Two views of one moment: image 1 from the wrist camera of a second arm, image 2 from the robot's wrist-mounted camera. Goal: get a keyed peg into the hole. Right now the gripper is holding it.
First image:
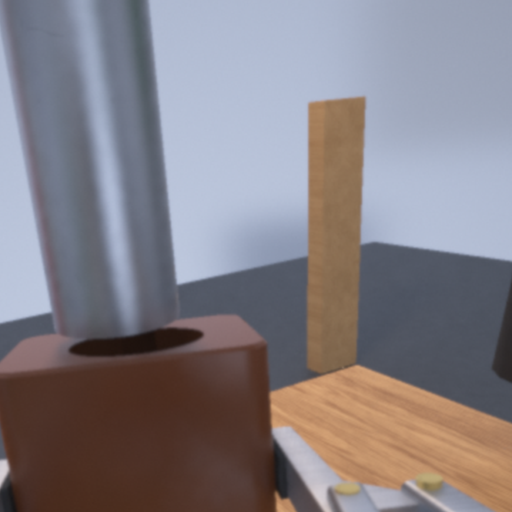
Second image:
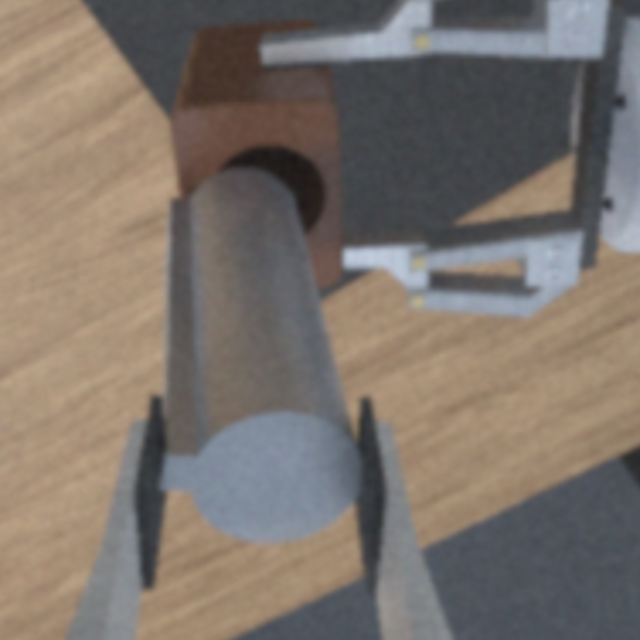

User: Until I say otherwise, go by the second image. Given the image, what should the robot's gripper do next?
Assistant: Tilt the keyed peg's back end 5 degrees left, pivoting on its tip. Roll it 14 degrees counterclockwise, as seen from its back end. Shift the keyed peg 8 mm right and 5 mm closer to the camera. Then slide it straight in.
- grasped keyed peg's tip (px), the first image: (117, 320)
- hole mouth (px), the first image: (136, 340)
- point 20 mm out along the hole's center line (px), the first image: (125, 256)
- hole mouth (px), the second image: (269, 196)
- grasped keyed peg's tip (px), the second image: (241, 218)
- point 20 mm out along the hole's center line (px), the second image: (269, 230)
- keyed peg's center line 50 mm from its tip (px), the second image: (255, 316)
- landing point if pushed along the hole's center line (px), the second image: (242, 211)
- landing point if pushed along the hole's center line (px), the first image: (119, 336)
